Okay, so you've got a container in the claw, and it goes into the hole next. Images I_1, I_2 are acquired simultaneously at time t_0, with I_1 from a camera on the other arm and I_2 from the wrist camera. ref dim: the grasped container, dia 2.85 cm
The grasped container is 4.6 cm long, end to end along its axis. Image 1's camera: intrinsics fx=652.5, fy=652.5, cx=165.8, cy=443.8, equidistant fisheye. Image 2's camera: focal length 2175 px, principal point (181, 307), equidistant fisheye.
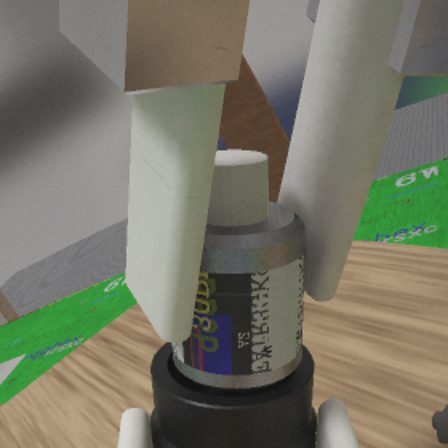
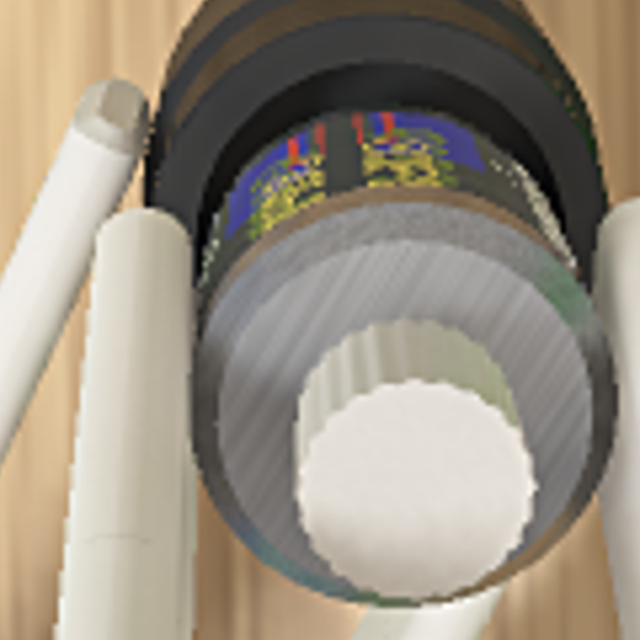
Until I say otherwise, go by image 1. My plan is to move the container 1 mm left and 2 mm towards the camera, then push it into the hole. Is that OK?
Not yet. That move goes the wrong way. Move the container 1 mm left and 2 mm away from the camera. Then guide it straight in.
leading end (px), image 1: (237, 361)
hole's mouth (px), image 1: (232, 360)
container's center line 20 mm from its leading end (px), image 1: (235, 279)
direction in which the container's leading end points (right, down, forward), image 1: [0.08, 0.79, 0.61]
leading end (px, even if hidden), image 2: (382, 273)
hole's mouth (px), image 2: (381, 243)
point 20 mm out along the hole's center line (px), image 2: (394, 320)
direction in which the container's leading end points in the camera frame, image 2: [0.04, -0.30, 0.95]
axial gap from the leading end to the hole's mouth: 1 mm
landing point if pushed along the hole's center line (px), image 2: (382, 270)
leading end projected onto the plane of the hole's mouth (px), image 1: (237, 365)
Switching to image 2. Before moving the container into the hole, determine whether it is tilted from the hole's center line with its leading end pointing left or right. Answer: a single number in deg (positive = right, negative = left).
0.0
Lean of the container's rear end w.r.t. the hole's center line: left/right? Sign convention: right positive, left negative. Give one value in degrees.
0.0
